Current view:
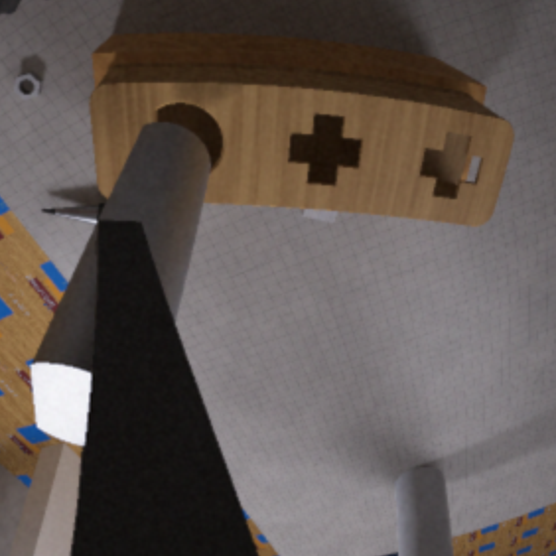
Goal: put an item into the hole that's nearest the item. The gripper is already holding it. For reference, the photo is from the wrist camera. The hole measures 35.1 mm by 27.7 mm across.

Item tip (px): (165, 162)
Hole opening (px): (181, 142)
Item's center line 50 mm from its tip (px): (135, 244)
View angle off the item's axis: 32°
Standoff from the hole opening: 23.9 mm
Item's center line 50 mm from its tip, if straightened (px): (155, 227)
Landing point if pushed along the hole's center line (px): (168, 141)
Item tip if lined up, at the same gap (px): (179, 164)

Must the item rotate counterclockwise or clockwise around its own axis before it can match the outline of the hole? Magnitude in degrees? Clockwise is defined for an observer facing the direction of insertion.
Counterclockwise, 10°

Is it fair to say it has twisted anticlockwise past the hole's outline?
No

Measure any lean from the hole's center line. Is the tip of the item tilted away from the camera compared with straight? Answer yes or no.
no

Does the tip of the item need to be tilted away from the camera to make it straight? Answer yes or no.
yes
